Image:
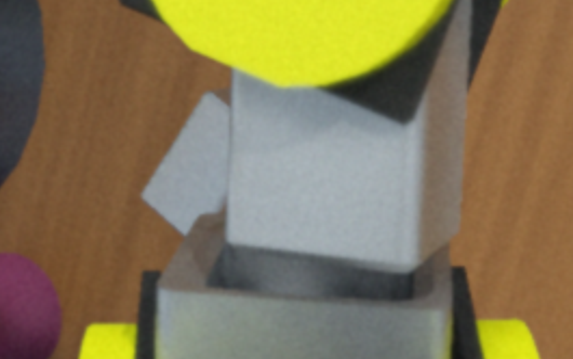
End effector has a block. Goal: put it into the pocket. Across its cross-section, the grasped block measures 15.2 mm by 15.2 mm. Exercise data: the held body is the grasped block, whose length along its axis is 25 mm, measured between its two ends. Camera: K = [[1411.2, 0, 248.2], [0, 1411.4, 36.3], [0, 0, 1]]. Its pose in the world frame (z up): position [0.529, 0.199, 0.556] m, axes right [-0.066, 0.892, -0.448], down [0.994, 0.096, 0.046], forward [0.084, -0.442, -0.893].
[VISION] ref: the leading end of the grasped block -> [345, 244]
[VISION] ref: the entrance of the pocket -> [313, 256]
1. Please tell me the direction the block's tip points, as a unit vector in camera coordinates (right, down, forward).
[-0.04, 1.00, 0.07]
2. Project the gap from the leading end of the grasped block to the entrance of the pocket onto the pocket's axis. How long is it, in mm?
1.7 mm
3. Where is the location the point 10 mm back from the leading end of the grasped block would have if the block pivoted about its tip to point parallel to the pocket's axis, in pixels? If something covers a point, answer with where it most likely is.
[350, 118]
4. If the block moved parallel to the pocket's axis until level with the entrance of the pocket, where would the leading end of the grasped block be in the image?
[344, 266]
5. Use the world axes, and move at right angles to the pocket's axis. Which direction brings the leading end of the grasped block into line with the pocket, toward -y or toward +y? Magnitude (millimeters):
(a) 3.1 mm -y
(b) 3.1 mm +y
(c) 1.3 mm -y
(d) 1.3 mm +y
a
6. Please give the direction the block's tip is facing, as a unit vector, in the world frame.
[1.00, 0.03, 0.00]
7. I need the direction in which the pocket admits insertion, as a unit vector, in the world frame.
[1.00, 0.00, -0.07]
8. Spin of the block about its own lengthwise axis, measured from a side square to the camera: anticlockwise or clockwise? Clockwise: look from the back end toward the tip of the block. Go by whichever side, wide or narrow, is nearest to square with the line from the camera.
Clockwise
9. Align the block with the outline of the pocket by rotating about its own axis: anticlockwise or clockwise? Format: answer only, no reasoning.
Anticlockwise
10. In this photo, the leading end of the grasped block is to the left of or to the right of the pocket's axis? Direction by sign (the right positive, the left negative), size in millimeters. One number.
2.5
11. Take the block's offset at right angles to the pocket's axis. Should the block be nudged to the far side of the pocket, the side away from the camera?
Yes
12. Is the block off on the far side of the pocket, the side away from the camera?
No
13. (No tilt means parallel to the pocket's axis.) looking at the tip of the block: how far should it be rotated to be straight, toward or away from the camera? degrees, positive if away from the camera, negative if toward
+4°
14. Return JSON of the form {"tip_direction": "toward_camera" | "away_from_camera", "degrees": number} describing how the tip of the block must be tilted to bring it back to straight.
{"tip_direction": "away_from_camera", "degrees": 4}
